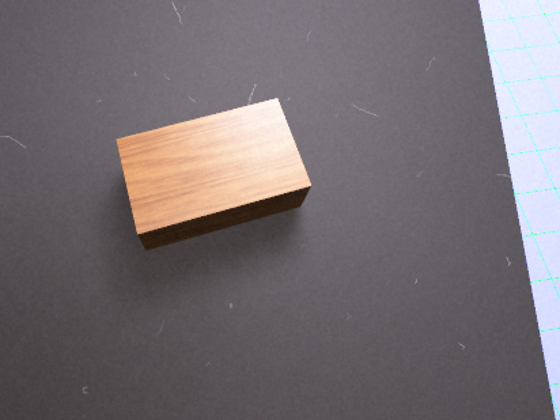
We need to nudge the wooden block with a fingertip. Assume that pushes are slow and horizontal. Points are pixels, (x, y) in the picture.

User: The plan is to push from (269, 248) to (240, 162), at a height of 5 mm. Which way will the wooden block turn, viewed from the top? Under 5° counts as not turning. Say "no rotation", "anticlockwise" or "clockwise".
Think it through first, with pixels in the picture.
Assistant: In the picture, it goes mostly up.
The center of mass is at (211, 174). Projected to the push's height, it's at (211, 182).
The push's line passes right of the center of mass.
Pushing up, right of the center of mass, turns it counterclockwise.
Answer: anticlockwise
